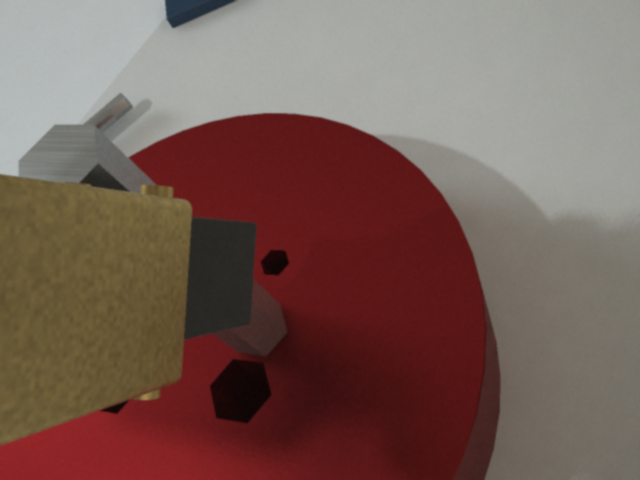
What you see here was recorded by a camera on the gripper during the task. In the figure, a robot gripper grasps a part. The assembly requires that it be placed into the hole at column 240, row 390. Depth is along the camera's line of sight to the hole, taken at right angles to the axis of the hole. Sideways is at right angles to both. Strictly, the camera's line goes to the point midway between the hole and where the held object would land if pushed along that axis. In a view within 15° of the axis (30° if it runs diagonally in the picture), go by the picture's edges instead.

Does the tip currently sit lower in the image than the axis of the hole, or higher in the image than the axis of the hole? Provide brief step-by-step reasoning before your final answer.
Tip at (259, 328), hole at (240, 390)
Gap along the axis ≈ 0.5 mm
Pushed straight in, it lands at (259, 328)
Its miss has a component of 60.5 px toward the top of the picture
Scale that way ≈ 3.65 px/mm
Offset = 60.5 / 3.65 = 16.6 mm
Answer: higher
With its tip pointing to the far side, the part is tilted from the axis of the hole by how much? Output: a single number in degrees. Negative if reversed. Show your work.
If it were straight, the part would be seen about 33° from end-on
It's seen about 31° from end-on
Its tail end leans 33 - 31 = 2° to the near side, so its tip points to the far side
Answer: 2
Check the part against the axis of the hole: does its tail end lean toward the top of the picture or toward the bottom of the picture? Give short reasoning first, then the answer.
Tip at (259, 328)
50 mm back along its center line: (168, 253)
If it were straight, that would be at (169, 245)
The difference has a component of 6.8 px toward the bottom of the picture
At about 4.59 px/mm, that's 6.8 / 4.59 = 1.5 mm
Its tail end leans asin(1.5 / 50) = 2° that way, so its tip points toward the top of the picture
Answer: down
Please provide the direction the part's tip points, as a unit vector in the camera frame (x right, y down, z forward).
[0.32, 0.44, 0.84]
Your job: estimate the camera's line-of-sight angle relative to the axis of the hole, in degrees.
31°
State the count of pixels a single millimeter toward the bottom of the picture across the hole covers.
3.8
